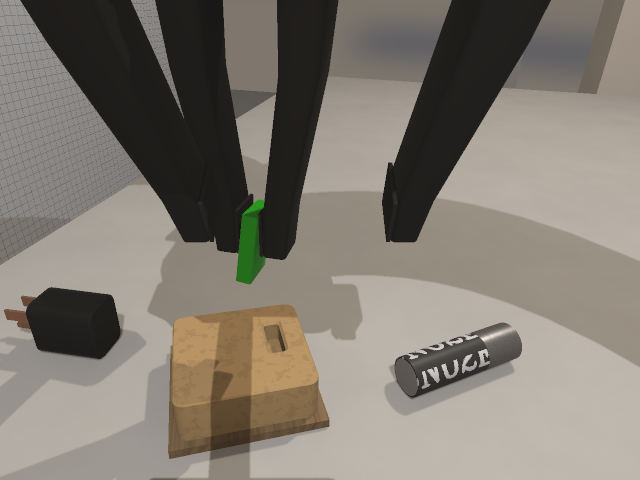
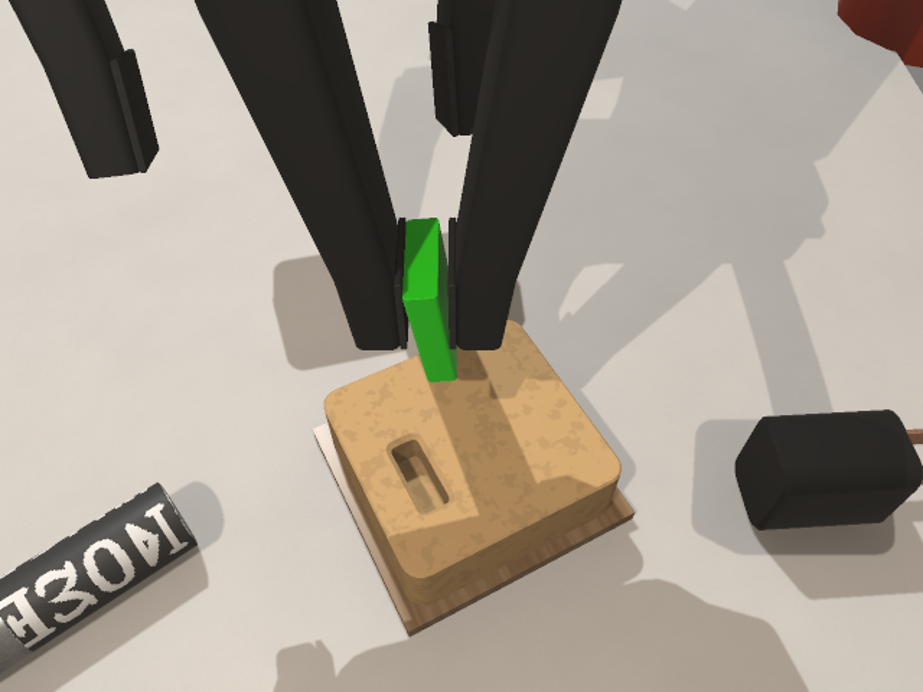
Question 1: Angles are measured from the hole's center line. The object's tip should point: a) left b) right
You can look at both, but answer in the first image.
b
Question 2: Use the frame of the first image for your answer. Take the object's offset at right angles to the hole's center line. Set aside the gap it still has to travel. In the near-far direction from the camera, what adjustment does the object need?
Move it farther from the camera.
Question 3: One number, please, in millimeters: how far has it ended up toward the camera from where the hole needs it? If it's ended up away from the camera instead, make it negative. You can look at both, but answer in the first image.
+7.4 mm
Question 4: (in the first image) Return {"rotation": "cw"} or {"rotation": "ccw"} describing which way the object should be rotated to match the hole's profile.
{"rotation": "ccw"}
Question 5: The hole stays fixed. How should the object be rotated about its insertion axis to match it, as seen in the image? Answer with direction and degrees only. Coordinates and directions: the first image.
counterclockwise 28 degrees
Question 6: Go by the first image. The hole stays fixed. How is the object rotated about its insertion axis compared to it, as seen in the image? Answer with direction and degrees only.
clockwise 28 degrees
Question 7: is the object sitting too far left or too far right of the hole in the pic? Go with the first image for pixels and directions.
too far left
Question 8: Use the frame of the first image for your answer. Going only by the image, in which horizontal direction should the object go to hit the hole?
Rightward
